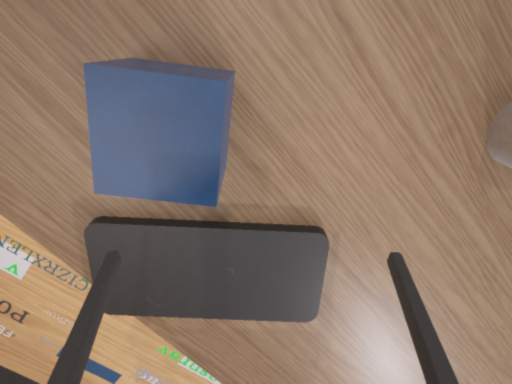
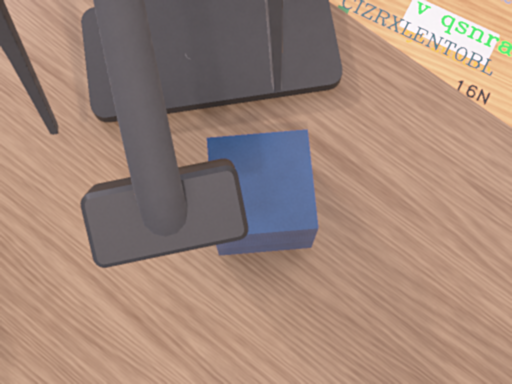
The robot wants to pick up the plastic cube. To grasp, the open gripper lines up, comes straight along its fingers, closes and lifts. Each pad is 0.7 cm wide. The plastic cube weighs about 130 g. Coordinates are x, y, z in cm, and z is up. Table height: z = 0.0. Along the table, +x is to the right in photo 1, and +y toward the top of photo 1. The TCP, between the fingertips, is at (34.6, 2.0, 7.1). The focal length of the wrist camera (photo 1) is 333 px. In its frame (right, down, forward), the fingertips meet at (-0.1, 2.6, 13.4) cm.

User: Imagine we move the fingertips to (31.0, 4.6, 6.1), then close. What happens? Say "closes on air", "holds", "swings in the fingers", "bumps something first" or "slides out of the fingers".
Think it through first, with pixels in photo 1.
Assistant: Open fingertips: (27, 186) and (299, 188)
Their height above the table: 6.1 cm
Way in: clear.
Between the pads: nothing. They close 0.8 cm short of it.
Answer: closes on air

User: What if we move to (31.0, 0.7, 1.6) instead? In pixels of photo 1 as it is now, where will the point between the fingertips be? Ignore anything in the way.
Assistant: (190, 219)

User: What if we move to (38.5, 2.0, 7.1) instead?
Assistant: (350, 255)

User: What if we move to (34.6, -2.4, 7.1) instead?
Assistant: (254, 337)

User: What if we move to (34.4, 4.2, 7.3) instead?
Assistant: (247, 210)

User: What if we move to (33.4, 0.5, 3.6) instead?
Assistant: (231, 240)

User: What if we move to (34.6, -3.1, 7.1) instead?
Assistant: (254, 347)

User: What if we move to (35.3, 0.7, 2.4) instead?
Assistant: (267, 226)

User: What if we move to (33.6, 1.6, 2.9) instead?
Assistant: (235, 214)
